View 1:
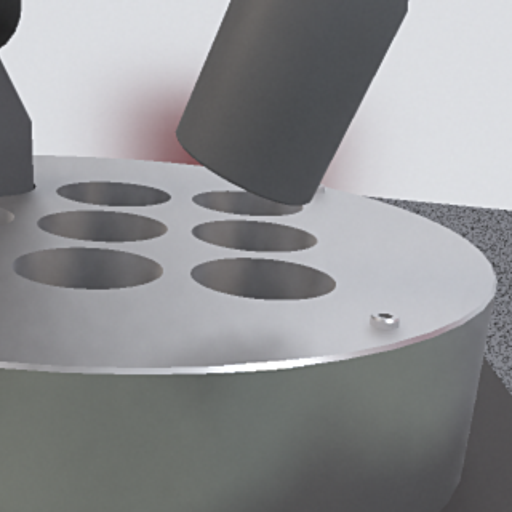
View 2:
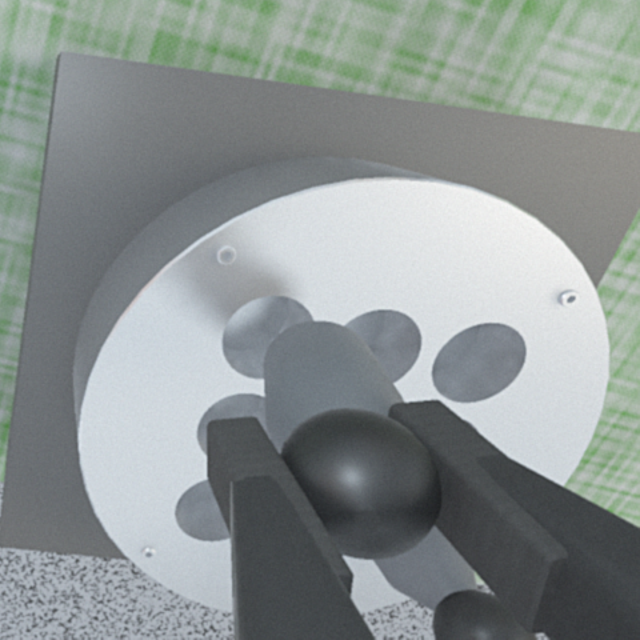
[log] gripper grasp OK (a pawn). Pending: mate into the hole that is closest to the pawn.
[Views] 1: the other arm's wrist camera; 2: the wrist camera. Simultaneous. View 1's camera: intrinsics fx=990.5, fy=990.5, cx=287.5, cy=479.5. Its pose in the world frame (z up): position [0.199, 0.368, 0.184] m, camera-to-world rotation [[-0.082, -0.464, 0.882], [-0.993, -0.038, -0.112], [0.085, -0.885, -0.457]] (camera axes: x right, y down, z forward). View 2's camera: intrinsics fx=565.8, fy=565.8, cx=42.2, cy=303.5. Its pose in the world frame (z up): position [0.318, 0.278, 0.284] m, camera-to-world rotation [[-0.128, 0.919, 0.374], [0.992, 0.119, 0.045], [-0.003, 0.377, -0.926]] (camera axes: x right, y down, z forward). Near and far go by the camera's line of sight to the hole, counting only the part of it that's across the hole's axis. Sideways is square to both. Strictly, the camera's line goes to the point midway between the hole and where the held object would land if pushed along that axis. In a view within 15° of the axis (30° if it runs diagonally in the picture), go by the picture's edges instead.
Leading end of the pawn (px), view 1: [243, 167]
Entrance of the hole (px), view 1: [263, 277]
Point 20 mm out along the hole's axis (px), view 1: [271, 168]
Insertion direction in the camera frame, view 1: [-0.09, 0.89, 0.46]
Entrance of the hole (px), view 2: [268, 338]
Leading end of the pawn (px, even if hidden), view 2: [317, 369]
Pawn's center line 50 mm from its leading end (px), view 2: [345, 454]
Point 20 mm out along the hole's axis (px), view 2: [296, 371]
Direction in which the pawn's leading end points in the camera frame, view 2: [0.34, -0.20, 0.92]
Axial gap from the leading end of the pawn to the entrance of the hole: 20.1 mm
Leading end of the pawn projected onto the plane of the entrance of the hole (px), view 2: [286, 336]
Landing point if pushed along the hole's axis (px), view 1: [236, 278]
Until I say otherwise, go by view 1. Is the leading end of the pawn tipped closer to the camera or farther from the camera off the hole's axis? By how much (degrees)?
Farther, 5.4 degrees
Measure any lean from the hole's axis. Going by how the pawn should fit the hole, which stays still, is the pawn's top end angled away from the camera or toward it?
The top end is angled 5.4 degrees toward the camera.
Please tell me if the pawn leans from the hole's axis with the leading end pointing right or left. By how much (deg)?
Left, 21.4 degrees
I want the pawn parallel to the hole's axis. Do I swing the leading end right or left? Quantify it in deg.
Right, 21.4 degrees
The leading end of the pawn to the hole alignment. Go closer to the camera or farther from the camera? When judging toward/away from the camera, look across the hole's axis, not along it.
Farther
